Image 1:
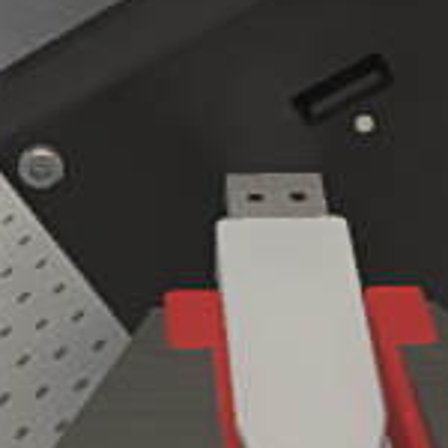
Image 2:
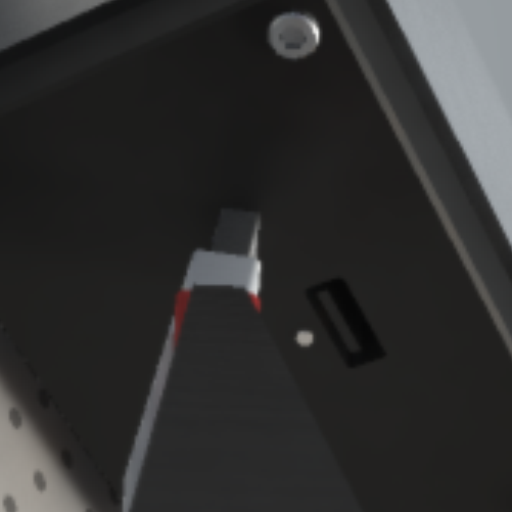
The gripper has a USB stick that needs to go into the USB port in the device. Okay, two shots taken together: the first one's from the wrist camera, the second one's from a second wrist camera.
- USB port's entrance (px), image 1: x=343, y=90
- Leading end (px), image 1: x=272, y=187
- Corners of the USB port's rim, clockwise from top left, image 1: x=287, y=99, x=378, y=49, x=398, y=81, x=308, y=130
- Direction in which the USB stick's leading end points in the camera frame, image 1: [-0.01, -0.48, 0.88]
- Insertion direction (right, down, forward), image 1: [-0.02, -0.46, 0.89]
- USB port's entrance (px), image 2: x=345, y=323
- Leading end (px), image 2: x=237, y=251
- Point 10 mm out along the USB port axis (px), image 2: x=341, y=375
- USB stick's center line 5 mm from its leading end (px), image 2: x=231, y=275
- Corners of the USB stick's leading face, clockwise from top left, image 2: x=222, y=206, x=260, y=211, x=252, y=295, x=216, y=290
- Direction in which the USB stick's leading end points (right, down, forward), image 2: [0.21, -0.44, 0.88]
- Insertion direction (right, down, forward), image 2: [0.19, -0.45, 0.87]
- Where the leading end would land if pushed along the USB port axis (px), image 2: x=237, y=250
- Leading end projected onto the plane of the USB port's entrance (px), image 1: x=272, y=186

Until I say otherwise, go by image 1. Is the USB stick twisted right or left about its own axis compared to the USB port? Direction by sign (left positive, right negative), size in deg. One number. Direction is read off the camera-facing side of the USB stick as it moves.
-31

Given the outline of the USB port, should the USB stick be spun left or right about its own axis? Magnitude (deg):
31° left

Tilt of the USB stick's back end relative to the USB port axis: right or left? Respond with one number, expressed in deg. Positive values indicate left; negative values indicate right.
1

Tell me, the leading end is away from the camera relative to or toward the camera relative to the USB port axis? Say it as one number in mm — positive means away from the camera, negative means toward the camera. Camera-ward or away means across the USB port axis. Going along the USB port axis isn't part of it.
11.7

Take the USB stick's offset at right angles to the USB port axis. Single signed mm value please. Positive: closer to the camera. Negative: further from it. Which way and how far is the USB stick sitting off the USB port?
-11.7

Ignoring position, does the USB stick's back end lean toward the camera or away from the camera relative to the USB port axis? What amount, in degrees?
1° away

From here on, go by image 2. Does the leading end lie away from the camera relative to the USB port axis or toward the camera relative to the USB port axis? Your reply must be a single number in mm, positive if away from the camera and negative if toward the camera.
-8.1

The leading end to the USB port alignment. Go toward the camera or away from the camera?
Away
